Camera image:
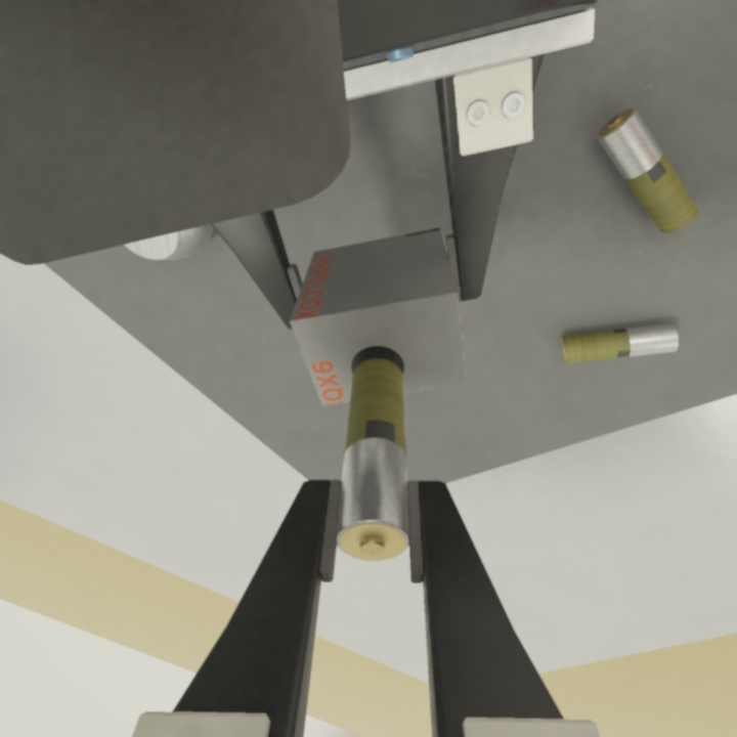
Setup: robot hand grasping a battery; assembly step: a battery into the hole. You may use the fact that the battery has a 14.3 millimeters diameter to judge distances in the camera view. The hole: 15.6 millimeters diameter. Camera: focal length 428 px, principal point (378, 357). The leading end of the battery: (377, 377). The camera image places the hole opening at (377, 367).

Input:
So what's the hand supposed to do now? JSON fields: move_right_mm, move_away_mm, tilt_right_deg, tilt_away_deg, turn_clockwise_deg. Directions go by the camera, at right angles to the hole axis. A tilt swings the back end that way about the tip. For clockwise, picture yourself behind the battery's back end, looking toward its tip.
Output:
{"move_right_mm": -0.1, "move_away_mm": -0.7, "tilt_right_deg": 0, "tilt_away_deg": 0, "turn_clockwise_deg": 0}

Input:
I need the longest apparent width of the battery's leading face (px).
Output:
50

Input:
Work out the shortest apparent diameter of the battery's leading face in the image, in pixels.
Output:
38

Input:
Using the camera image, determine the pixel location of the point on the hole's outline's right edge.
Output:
(404, 368)

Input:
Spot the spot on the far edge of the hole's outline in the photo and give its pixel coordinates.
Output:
(377, 387)

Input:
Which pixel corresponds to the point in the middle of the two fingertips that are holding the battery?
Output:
(374, 484)

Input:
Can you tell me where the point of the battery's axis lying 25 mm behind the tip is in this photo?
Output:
(375, 444)

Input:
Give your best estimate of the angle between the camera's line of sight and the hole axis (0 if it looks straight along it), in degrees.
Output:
38

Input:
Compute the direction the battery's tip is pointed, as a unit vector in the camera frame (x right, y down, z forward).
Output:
[0.02, -0.60, 0.80]

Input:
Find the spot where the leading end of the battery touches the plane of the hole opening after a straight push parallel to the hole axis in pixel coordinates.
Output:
(377, 369)

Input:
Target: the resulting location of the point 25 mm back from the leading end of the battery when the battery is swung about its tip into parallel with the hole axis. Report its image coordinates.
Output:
(375, 444)
